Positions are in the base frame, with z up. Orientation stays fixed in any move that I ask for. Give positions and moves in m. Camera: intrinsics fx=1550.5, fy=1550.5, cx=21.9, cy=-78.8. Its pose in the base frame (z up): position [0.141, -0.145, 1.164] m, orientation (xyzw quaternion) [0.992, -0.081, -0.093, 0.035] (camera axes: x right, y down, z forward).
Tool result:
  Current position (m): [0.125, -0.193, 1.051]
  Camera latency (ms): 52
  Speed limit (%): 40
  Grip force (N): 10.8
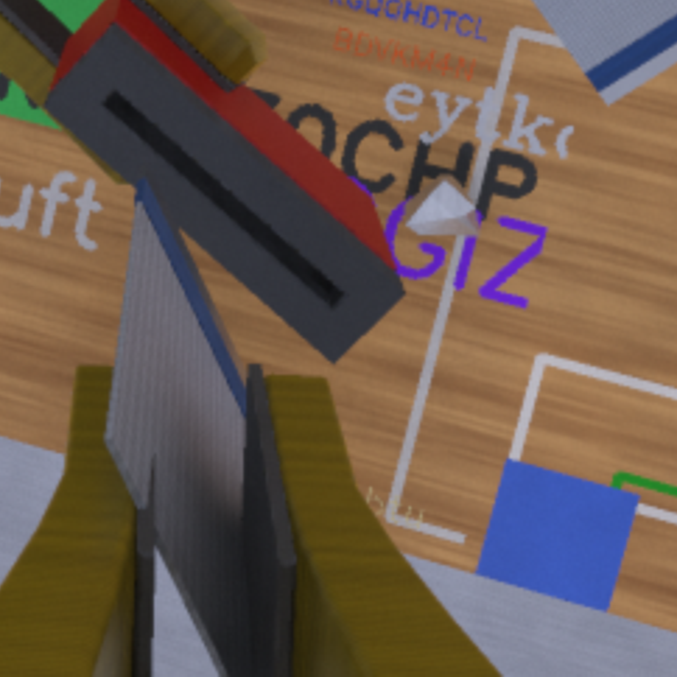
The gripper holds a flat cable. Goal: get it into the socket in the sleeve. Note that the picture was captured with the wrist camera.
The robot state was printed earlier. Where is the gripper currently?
[0.125, -0.193, 1.051]
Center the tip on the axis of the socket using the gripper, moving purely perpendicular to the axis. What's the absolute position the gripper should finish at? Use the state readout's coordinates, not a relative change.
[0.128, -0.187, 1.051]
